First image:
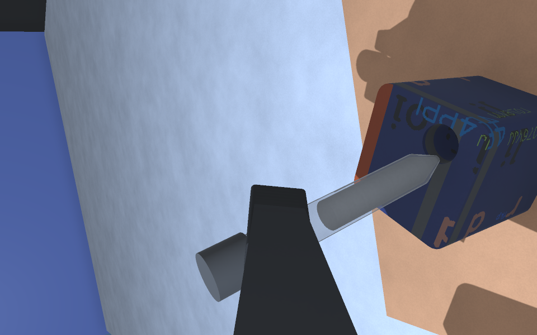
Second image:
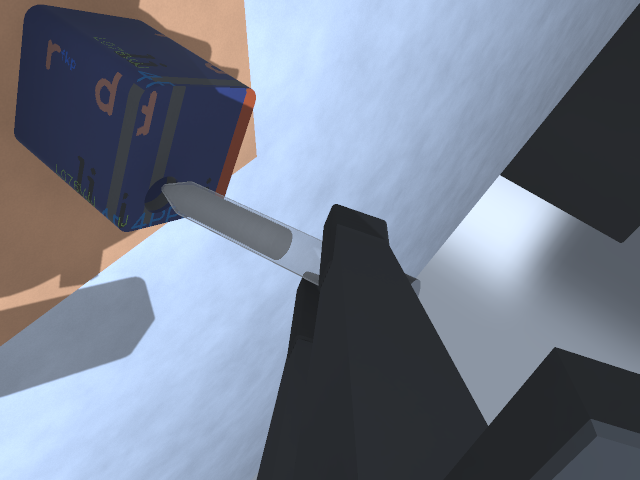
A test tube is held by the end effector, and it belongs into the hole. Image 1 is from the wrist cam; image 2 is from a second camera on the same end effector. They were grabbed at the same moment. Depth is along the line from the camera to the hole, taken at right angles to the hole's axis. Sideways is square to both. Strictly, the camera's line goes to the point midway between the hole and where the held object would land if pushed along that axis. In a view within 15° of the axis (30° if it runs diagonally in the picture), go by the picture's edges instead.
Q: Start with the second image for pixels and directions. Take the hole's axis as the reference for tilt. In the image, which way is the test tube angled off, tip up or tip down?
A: Tip down

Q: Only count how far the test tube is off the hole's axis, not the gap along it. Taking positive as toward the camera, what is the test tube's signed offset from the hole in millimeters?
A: +4.4 mm

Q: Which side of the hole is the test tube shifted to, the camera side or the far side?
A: The camera side, 4.4 mm.

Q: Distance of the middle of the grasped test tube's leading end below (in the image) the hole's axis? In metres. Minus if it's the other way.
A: -0.0022

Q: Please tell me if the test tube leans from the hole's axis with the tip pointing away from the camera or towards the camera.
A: away

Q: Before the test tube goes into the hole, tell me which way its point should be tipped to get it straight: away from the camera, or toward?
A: Toward
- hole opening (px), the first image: (439, 144)
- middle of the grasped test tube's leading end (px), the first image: (436, 159)
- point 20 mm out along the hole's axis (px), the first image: (401, 152)
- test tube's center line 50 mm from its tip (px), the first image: (323, 217)
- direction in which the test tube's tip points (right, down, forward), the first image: [0.84, -0.35, 0.42]
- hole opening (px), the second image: (162, 195)
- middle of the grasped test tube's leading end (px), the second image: (165, 188)
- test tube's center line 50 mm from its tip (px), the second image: (285, 246)
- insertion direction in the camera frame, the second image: [-0.76, -0.55, 0.35]
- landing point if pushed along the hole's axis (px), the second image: (160, 184)
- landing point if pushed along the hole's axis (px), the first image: (440, 158)
